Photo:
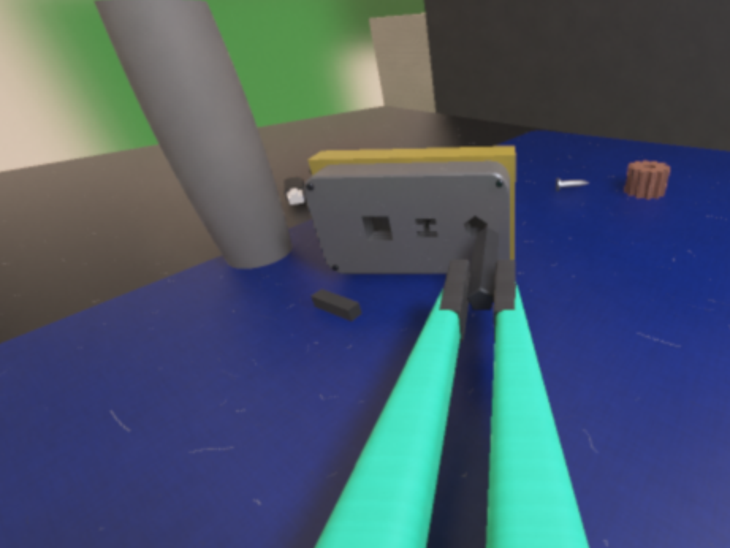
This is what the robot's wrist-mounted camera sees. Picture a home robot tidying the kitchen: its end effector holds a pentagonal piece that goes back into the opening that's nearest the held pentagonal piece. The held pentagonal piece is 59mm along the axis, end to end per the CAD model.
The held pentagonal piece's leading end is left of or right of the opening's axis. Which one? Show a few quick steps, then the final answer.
Leading end at (487, 236), opening at (475, 227)
Gap along the axis ≈ 3.3 mm
Pushed straight in, it lands at (488, 234)
Its miss has a component of 13.1 px right
Scale that way ≈ 1.8 px/mm
Offset = 13.1 / 1.8 = 7.3 mm
Final answer: right

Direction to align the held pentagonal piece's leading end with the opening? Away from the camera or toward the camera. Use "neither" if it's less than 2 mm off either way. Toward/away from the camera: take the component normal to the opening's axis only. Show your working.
Leading end at (487, 236), opening at (475, 227)
Gap along the axis ≈ 3.3 mm
Pushed straight in, it lands at (488, 234)
Its miss has a component of 4.8 px away from the camera
Scale that way ≈ 1.63 px/mm
Offset = 4.8 / 1.63 = 2.9 mm
Final answer: toward

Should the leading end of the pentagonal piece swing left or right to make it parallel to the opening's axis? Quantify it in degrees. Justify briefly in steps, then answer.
Leading end at (487, 236)
50 mm back along its center line: (482, 288)
If it were straight, that would be at (482, 288)
The difference has a component of 0.0 px right
At about 2.27 px/mm, that's 0.0 / 2.27 = 0.0 mm
Its tail end leans asin(0.0 / 50) = 0° that way
Final answer: 0 degrees

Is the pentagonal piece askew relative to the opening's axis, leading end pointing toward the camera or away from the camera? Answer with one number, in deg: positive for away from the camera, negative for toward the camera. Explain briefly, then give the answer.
If it were straight, the pentagonal piece would be seen about 27° from end-on
It's seen about 27° from end-on
Its tail end leans 27 - 27 = 0°
Final answer: 0

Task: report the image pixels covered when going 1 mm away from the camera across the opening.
1.6

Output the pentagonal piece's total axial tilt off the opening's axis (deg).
0 degrees
